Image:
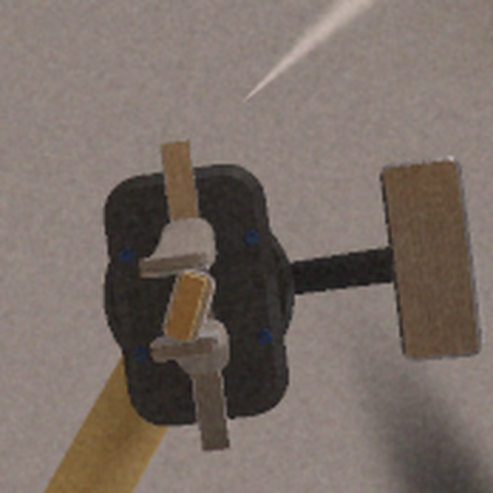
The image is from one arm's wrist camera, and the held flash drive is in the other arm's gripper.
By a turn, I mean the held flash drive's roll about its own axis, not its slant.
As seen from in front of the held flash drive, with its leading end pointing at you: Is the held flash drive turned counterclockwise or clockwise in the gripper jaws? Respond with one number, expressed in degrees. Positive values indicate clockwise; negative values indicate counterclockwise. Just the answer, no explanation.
24
